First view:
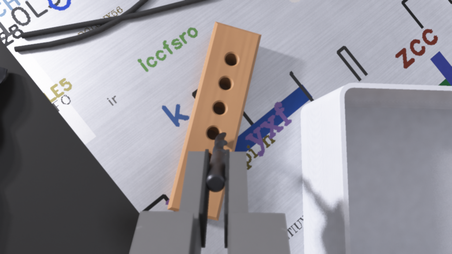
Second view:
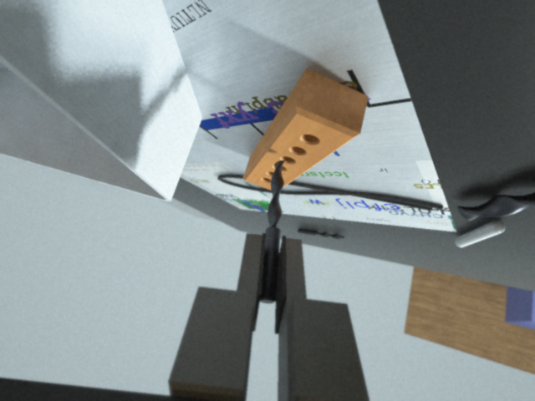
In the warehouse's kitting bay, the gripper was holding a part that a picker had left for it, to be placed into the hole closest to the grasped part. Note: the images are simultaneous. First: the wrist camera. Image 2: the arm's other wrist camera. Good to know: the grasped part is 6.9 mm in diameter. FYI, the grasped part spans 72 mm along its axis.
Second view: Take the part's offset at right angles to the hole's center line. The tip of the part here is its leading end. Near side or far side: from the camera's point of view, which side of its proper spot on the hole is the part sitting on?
Near side
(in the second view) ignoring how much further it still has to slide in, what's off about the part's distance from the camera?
it's too close
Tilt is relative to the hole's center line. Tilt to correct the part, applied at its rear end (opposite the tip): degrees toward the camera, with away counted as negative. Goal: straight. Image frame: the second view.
-19°
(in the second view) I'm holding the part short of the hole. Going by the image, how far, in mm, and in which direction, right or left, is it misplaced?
4.0 mm, left
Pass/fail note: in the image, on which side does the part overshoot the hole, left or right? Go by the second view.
Left
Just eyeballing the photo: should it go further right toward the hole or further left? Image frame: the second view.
It should go further right.
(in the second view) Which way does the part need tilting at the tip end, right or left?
Right
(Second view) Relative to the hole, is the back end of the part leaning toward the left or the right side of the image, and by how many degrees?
Toward the right side, 9 degrees
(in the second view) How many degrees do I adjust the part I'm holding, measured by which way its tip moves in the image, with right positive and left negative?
9°
